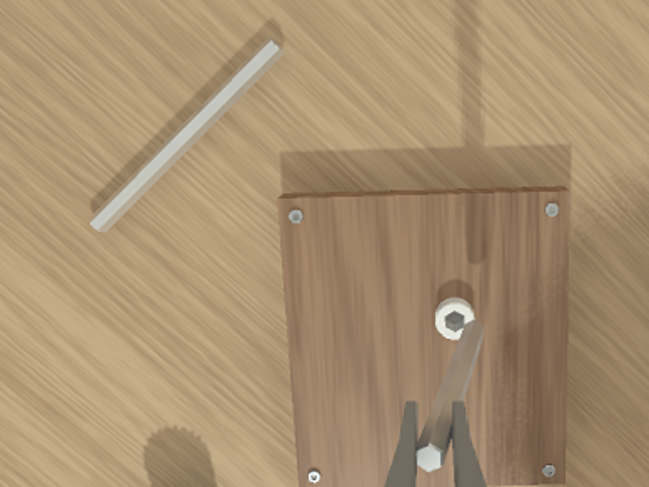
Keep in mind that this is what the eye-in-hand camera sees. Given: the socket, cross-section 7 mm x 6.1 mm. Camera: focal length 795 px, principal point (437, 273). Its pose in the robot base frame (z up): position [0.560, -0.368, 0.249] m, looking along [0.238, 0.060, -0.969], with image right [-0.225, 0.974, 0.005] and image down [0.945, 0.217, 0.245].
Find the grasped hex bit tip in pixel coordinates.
(475, 328)

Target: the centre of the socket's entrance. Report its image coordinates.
(455, 321)

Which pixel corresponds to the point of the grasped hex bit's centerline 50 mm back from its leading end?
(450, 396)

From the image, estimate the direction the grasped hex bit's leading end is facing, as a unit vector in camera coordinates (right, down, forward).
[0.16, -0.25, 0.96]

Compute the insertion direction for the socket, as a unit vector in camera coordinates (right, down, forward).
[0.00, -0.25, 0.97]

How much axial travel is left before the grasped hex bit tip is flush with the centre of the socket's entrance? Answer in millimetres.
10 mm

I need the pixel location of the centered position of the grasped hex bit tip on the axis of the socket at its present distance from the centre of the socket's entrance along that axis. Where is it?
(455, 332)

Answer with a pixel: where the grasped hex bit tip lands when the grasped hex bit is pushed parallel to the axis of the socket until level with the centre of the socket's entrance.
(473, 318)

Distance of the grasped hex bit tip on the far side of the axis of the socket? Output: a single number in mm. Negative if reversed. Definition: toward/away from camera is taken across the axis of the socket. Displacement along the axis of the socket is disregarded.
0

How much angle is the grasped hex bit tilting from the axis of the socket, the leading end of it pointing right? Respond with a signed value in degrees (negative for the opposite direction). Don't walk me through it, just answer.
9.4

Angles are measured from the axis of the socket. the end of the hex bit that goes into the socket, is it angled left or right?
right

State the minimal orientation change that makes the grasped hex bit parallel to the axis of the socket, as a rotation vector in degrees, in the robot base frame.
[-9, -3, 0]

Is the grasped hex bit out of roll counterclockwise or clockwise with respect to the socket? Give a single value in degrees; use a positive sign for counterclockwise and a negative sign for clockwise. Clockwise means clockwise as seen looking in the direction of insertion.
-1.1

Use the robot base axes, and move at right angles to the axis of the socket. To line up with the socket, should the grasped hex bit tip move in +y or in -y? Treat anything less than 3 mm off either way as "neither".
-y

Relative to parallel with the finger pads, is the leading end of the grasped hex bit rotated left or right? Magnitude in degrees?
Right, 9.4°

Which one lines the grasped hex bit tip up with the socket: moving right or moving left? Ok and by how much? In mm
Left, 6 mm

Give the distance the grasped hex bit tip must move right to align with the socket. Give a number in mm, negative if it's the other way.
-6
